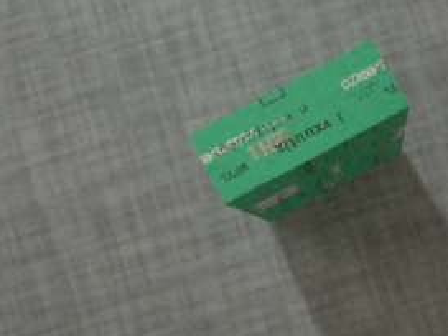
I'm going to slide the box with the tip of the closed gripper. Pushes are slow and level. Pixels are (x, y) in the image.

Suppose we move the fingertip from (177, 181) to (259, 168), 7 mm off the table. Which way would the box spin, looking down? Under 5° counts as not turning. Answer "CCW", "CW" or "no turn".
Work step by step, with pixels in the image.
In the image, it goes mostly right.
The center of mass is at (312, 145). Projected to the push's height, it's at (320, 159).
The push's line passes through the center of mass.
Pushing right, through the center of mass, slides it with almost no turn.
Answer: no turn
